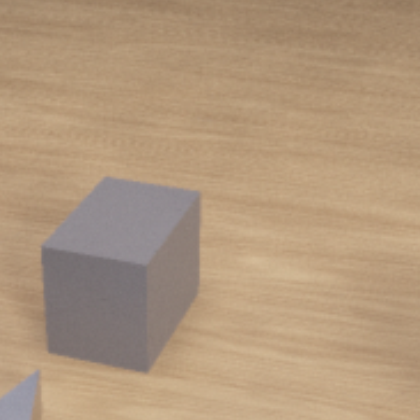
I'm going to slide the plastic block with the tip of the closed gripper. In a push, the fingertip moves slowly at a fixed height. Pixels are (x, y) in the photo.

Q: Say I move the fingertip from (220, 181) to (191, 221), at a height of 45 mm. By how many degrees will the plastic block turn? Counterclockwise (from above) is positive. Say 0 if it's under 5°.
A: -12

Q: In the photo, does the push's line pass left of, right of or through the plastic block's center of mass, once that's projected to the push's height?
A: Right of it

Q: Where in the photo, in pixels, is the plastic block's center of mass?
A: (125, 271)

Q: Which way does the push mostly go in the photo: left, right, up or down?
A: down
